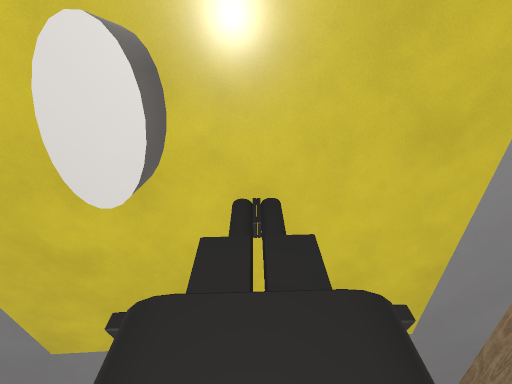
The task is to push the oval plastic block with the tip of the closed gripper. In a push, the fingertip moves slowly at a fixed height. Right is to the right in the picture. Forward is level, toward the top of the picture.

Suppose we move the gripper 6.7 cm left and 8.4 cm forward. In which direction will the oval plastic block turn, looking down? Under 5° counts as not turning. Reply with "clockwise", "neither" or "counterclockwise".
counterclockwise
